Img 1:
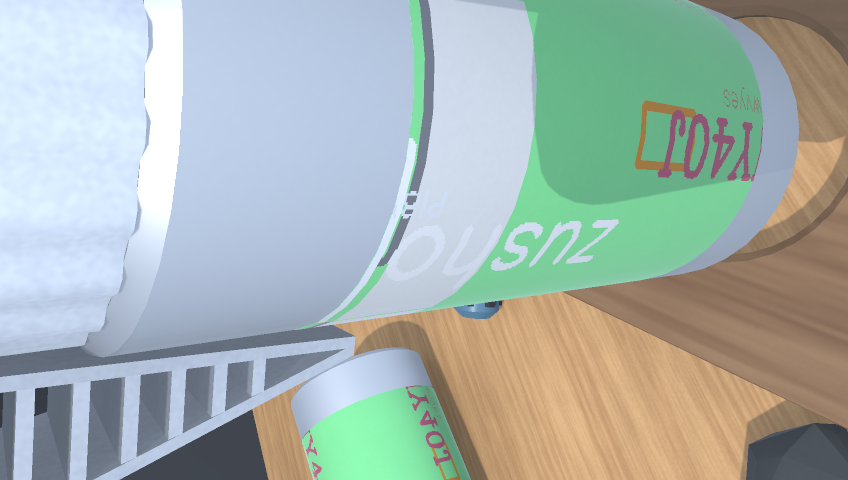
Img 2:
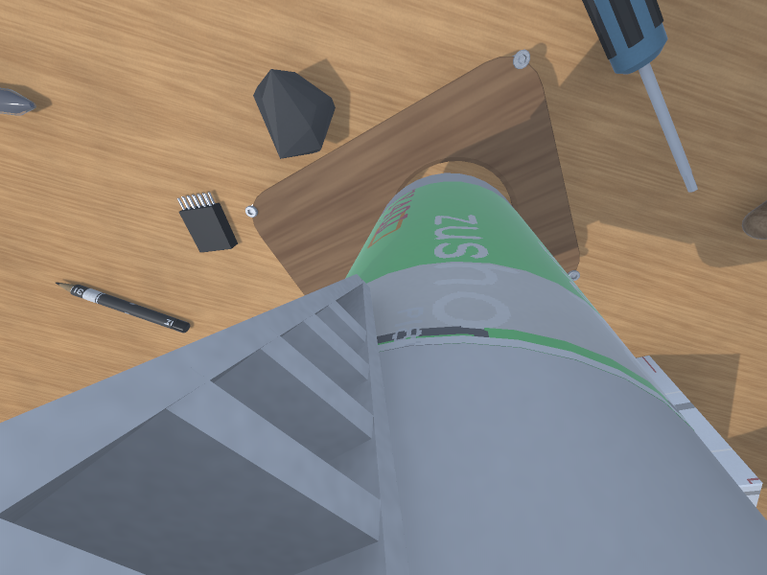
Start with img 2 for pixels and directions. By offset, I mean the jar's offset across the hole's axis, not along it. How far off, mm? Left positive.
4.5 mm
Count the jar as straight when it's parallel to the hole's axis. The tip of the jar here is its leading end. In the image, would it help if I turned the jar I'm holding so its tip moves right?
No
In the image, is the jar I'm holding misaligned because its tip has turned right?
Yes
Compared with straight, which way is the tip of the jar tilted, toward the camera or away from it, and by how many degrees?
Away from the camera, 2°
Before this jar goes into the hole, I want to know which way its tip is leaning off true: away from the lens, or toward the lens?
Away from the lens
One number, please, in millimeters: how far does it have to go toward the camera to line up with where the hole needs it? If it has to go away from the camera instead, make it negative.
-4.2 mm
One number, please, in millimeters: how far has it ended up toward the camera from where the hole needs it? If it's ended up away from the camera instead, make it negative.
+4.2 mm
